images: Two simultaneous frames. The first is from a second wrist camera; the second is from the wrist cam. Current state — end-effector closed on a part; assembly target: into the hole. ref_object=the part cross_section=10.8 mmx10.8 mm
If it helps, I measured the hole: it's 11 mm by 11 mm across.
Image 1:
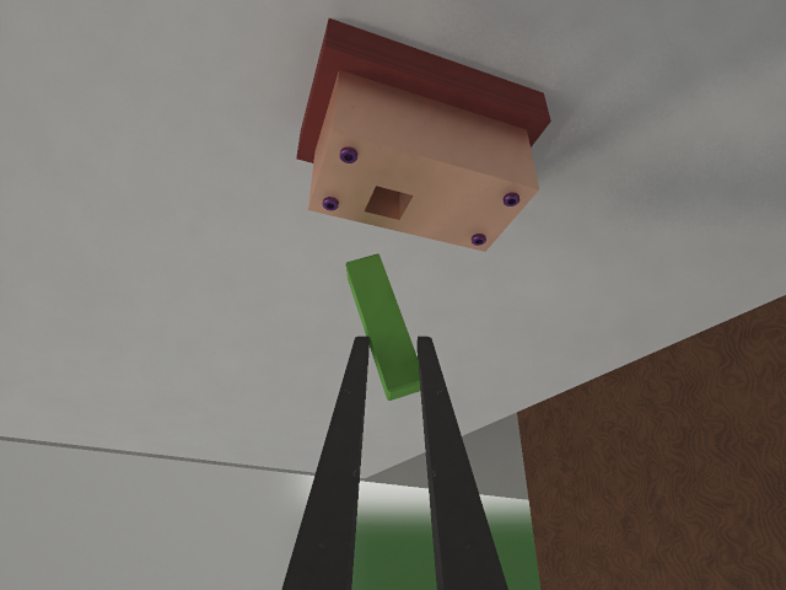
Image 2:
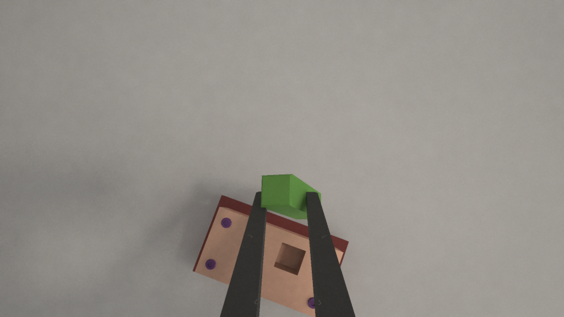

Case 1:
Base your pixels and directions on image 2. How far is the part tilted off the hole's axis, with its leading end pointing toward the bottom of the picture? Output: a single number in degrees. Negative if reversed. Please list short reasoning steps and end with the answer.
Leading end at (309,206)
30 mm back along its center line: (287,196)
If it were straight, that would be at (314,205)
The difference has a component of 9.2 px toward the top of the picture
At about 2.81 px/mm, that's 9.2 / 2.81 = 3.3 mm
Its tail end leans asin(3.3 / 30) = 6° that way, so its leading end points toward the bottom of the picture
So: 6

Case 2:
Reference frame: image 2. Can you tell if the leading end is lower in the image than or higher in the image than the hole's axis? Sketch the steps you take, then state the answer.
Leading end at (309,206), hole at (289,258)
Gap along the axis ≈ 5.5 mm
Pushed straight in, it lands at (308,207)
Its miss has a component of 51.8 px toward the top of the picture
Scale that way ≈ 2.31 px/mm
Offset = 51.8 / 2.31 = 22.4 mm
So: Higher

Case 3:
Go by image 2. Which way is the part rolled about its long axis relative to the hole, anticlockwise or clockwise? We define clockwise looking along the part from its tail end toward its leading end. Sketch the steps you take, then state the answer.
Across its leading end, its midline runs from (309,217) to (309,195)
Matched to the hole, that would run from (305,217) to (312,196)
So it's rolled about 20° anticlockwise
So: Anticlockwise

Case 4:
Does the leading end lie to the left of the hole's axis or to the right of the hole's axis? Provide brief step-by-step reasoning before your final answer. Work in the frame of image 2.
Leading end at (309,206), hole at (289,258)
Gap along the axis ≈ 5.5 mm
Pushed straight in, it lands at (308,207)
Its miss has a component of 18.9 px to the right
Scale that way ≈ 2.27 px/mm
Offset = 18.9 / 2.27 = 8.3 mm
So: Right

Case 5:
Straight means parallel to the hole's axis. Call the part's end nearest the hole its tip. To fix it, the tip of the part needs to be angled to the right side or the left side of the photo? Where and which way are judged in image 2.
It needs to be angled to the left side.

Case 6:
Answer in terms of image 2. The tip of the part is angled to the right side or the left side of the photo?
It is angled to the right side.
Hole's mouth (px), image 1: (388,203)
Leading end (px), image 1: (362,265)
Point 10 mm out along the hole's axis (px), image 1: (388,231)
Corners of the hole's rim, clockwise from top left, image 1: (375,185), (413,195), (399,220), (364,211)
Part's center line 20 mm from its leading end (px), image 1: (381,320)
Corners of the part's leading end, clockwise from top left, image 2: (298,196), (320,195), (320,217), (298,218)
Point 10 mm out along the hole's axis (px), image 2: (290,261)
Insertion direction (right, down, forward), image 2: [0.01, 0.14, 0.99]
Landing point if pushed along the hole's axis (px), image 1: (363,251)

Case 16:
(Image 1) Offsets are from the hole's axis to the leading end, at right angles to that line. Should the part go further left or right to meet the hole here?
right

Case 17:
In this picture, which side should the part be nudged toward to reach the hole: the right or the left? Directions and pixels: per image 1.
It should be nudged toward the right.

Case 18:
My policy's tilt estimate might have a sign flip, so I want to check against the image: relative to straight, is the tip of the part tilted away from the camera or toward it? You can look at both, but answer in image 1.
The tip is tilted toward the camera.

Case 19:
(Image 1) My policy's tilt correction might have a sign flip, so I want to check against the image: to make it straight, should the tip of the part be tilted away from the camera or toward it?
The tip should be tilted away from the camera.

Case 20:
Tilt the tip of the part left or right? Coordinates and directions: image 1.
Right

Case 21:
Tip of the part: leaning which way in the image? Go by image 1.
Left
